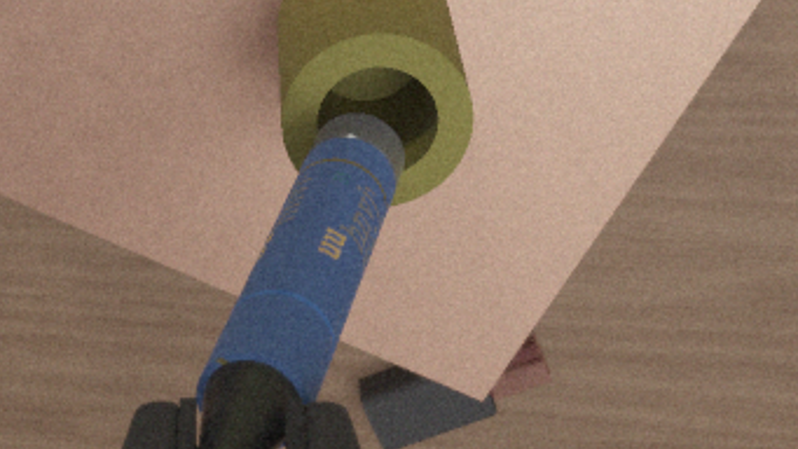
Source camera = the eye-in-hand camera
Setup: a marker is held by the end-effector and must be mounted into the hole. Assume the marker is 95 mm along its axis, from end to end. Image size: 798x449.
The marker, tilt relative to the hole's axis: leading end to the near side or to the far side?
far side

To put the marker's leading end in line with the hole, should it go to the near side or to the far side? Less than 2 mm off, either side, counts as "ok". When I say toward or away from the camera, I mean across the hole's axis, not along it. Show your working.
Leading end at x=359, y=153, hole at x=377, y=123
Gap along the axis ≈ 3.3 mm
Pushed straight in, it lands at x=358, y=143
Its miss has a component of 17.2 px to the far side
Scale that way ≈ 5.96 px/mm
Offset = 17.2 / 5.96 = 2.9 mm
Answer: near side

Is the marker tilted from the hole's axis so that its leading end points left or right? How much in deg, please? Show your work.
Leading end at x=359, y=153
50 mm back along its center line: x=287, y=321
If it were straight, that would be at x=381, y=330
The difference has a component of 91.9 px left
At about 7.85 px/mm, that's 91.9 / 7.85 = 11.7 mm
Its back end leans asin(11.7 / 50) = 14° that way, so its leading end points right
Answer: 14° right

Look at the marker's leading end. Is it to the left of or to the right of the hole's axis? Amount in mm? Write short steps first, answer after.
Leading end at x=359, y=153, hole at x=377, y=123
Gap along the axis ≈ 3.3 mm
Pushed straight in, it lands at x=358, y=143
Its miss has a component of 21.2 px left
Scale that way ≈ 6.64 px/mm
Offset = 21.2 / 6.64 = 3.2 mm
Answer: 3.2 mm left
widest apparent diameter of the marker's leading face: 80 px
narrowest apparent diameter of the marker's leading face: 70 px
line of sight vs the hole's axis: 26°
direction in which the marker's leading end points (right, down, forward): [0.24, -0.51, 0.82]
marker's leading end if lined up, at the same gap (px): x=378, y=132
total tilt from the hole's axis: 14°
